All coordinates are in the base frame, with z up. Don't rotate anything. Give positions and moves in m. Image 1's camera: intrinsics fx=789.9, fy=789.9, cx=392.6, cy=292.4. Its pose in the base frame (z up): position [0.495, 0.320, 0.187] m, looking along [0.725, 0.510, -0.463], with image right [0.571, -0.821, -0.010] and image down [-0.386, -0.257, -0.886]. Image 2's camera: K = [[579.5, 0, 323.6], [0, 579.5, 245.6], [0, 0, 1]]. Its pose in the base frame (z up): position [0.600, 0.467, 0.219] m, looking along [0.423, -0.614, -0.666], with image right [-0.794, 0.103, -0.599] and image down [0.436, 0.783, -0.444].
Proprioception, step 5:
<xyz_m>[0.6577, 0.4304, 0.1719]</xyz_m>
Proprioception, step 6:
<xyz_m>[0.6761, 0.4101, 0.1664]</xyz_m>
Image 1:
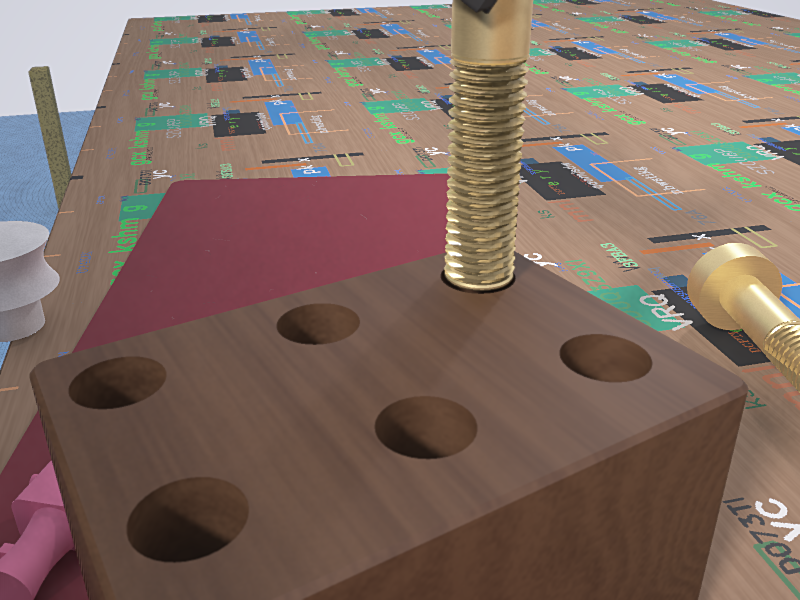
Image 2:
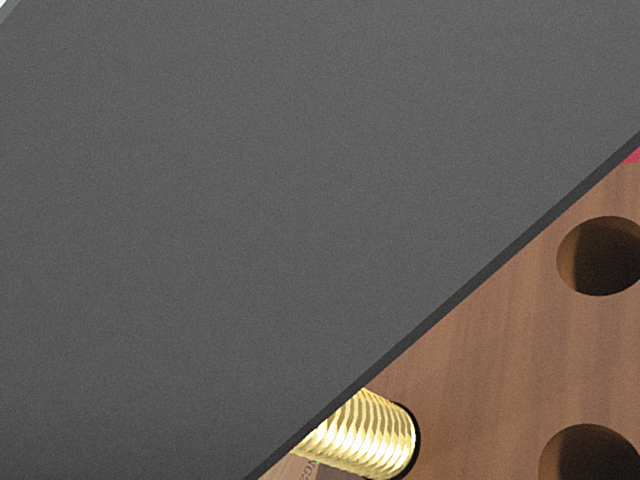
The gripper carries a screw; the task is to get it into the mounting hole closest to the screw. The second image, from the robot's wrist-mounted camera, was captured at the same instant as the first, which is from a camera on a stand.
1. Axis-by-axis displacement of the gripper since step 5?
[0.0184, -0.0203, -0.0055]
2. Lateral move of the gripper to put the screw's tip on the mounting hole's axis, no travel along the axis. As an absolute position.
[0.6760, 0.4103, 0.1664]
